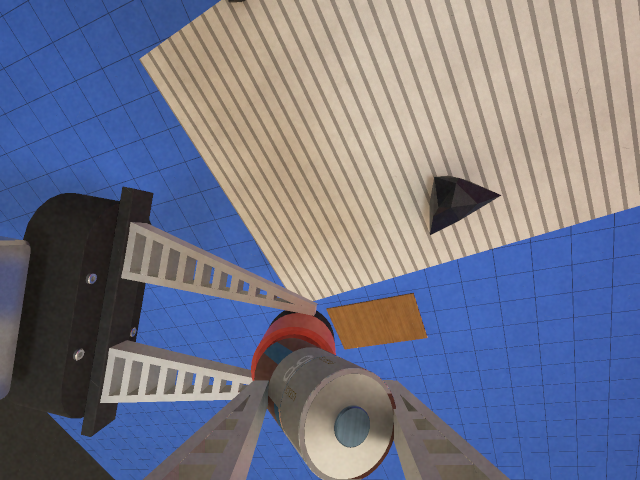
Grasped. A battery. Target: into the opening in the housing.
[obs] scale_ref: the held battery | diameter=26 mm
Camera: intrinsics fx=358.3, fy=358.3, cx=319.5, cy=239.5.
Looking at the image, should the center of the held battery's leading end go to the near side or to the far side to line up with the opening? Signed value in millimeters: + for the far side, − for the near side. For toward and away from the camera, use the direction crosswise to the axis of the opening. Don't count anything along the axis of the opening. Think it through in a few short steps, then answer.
Tip at (289, 374), opening at (294, 369)
Gap along the axis ≈ 9.4 mm
Pushed straight in, it lands at (291, 364)
Its miss has a component of 4.2 px to the near side
Scale that way ≈ 2.54 px/mm
Offset = 4.2 / 2.54 = 1.7 mm
Answer: 1.7

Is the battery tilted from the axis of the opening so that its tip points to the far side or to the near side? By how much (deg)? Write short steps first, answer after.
Tip at (289, 374)
50 mm back along its center line: (351, 425)
If it were straight, that would be at (268, 462)
The difference has a component of 44.3 px to the near side
At about 4.28 px/mm, that's 44.3 / 4.28 = 10.4 mm
Its rear end leans asin(10.4 / 50) = 12° that way, so its tip points to the far side
Answer: 12 degrees to the far side

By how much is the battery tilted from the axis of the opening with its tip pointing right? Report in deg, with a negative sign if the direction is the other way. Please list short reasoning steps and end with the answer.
Tip at (289, 374)
50 mm back along its center line: (351, 425)
If it were straight, that would be at (268, 462)
The difference has a component of 74.3 px right
At about 4.34 px/mm, that's 74.3 / 4.34 = 17.1 mm
Its rear end leans asin(17.1 / 50) = 20° that way, so its tip points left
Answer: -20
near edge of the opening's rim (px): (301, 336)
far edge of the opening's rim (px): (286, 402)
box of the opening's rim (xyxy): [259, 335, 328, 403]
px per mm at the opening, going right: 2.6
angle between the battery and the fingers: 24 degrees
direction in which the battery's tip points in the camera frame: [-0.37, 0.11, 0.92]
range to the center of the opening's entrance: 14.9 cm
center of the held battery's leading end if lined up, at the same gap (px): (291, 379)
